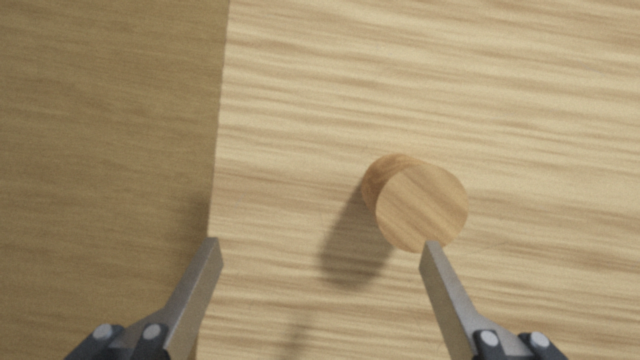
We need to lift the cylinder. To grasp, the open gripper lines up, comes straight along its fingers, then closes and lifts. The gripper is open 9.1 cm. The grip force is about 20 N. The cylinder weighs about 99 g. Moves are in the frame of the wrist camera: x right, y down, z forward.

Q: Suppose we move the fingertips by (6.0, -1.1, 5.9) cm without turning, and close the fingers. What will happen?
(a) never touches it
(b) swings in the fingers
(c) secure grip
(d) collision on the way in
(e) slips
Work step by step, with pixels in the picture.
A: Open fingertips: (343, 213) and (482, 215)
Their height above the table: 5.3 cm
Way in: clear.
The fingers overlap it by 1.9 cm from their tips.
Width at the pads: 5.4 cm
Once gripped, the pads press on it head-on.
Weight: about 99 g
Center of mass: (406, 196)
The pads can hold that.
Answer: c

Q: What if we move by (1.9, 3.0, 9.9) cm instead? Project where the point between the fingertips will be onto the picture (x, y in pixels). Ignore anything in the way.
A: (344, 260)

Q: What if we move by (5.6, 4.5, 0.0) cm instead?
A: (445, 352)
